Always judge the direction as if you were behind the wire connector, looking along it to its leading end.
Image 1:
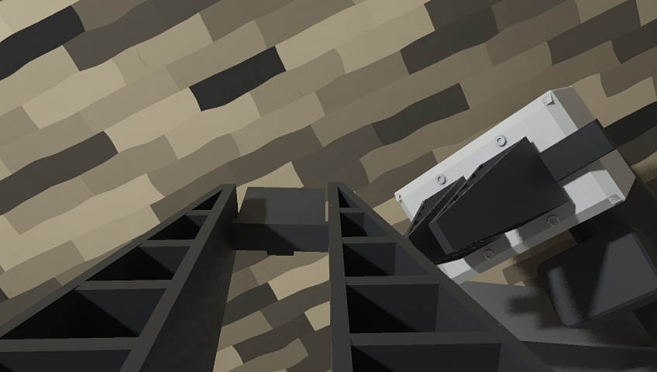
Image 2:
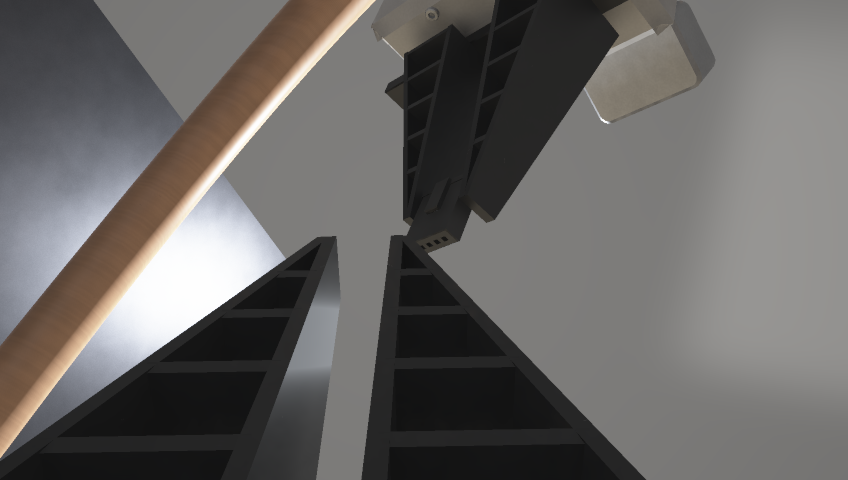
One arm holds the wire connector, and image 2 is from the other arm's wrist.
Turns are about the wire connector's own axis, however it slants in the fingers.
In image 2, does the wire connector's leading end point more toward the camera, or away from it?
toward
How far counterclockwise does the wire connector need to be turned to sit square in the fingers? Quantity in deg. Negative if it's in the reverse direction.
2
